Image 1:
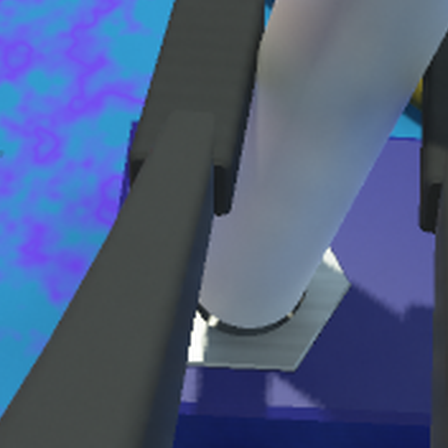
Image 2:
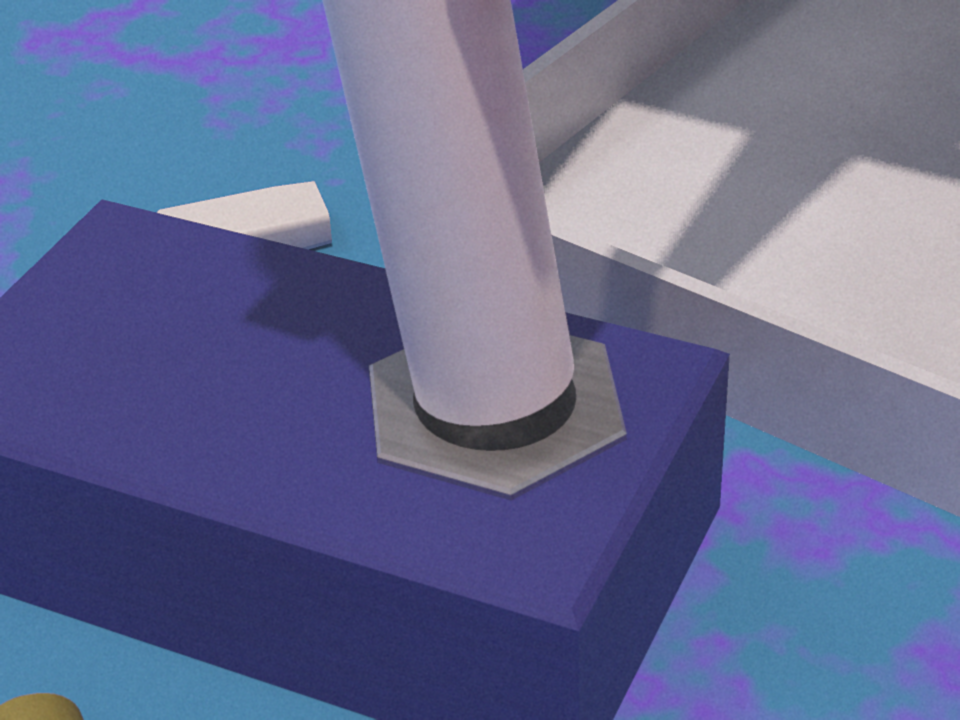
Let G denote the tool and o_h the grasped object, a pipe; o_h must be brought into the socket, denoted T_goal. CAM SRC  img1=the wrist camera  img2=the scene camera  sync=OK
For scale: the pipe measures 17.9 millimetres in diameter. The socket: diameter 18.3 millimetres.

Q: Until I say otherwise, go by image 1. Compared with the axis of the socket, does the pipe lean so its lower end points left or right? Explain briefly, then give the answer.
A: Lower end at (247, 268)
50 mm back along its center line: (320, 103)
If it were straight, that would be at (255, 90)
The difference has a component of 66.0 px right
At about 8.52 px/mm, that's 66.0 / 8.52 = 7.7 mm
Its top leans asin(7.7 / 50) = 9° that way, so its lower end points left
Final answer: Left

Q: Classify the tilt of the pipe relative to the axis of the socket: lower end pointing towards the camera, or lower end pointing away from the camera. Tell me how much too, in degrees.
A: 1° away

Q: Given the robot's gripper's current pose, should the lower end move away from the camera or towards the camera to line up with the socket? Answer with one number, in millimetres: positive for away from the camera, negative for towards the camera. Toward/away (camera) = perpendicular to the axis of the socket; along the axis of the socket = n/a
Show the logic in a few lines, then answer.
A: Image 1: lower end at (247, 268), socket at (247, 277)
Image 2: lower end at (493, 375), socket at (494, 396)
Let g be the gap along the axis, d the offset away from image 1's camera, and s the offset to the right in image 1
s ≈ 0.0 mm
In image 1 it looks 1.2 mm out along the axis: 0.4 g + 0.92 d = 1.2
In image 2 it looks 2.2 mm out along the axis: 0.76 g - 0.59 d + 0.25 s = 2.2
Solving: g = 2.9 mm, d = 0.0 mm
Final answer: 0.0

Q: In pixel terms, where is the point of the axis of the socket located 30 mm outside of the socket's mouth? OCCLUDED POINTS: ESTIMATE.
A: (251, 182)

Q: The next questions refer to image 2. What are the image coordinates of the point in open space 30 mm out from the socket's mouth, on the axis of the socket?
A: (486, 170)

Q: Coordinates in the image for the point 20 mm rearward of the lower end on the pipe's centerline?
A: (462, 221)

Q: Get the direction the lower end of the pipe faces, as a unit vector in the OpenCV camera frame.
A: [0.17, 0.81, 0.56]

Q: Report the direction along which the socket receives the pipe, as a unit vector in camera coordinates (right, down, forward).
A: [0.04, 0.77, 0.63]

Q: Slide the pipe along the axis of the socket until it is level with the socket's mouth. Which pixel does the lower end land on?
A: (494, 396)

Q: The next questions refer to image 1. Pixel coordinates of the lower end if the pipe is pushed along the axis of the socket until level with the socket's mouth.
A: (247, 276)

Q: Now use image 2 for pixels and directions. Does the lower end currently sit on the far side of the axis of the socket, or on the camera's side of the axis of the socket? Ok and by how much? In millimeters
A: 0.0 mm

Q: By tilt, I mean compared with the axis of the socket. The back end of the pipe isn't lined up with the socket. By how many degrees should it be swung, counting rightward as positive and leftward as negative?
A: +8°

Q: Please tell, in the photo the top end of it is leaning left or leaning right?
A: left
